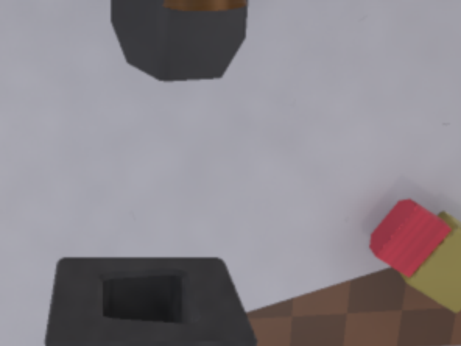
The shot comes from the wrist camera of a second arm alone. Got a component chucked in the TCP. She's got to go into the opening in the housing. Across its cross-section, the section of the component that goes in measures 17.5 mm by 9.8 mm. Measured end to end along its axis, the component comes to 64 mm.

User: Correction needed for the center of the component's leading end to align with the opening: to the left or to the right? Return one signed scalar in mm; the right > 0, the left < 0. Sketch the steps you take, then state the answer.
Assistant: Tip at (170, 68), opening at (145, 293)
Gap along the axis ≈ 25.8 mm
Pushed straight in, it lands at (164, 284)
Its miss has a component of 18.5 px to the right
Scale that way ≈ 8.12 px/mm
Offset = 18.5 / 8.12 = 2.3 mm
So: -2.3
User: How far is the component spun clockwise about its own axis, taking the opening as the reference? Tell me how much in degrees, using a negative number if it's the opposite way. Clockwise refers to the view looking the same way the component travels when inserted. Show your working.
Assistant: Across its tip, its midline runs from (142, 71) to (198, 65)
Matched to the opening, that would run from (139, 68) to (201, 67)
So it's rolled about 22° anticlockwise
So: -22
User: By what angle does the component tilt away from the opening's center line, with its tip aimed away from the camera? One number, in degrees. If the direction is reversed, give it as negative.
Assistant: +8
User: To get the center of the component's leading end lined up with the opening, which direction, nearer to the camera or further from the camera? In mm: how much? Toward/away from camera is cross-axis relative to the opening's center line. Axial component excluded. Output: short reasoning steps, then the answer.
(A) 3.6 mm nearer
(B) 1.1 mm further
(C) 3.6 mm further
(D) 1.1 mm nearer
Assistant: Tip at (170, 68), opening at (145, 293)
Gap along the axis ≈ 25.8 mm
Pushed straight in, it lands at (164, 284)
Its miss has a component of 9.7 px further from the camera
Scale that way ≈ 2.71 px/mm
Offset = 9.7 / 2.71 = 3.6 mm
So: A
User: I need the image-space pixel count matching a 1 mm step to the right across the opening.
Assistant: 8.2
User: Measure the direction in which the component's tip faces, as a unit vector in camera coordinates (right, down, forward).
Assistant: [0.01, 0.85, 0.52]
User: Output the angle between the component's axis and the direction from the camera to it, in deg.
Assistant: 77°
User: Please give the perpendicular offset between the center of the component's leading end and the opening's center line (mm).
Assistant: 4.2 mm
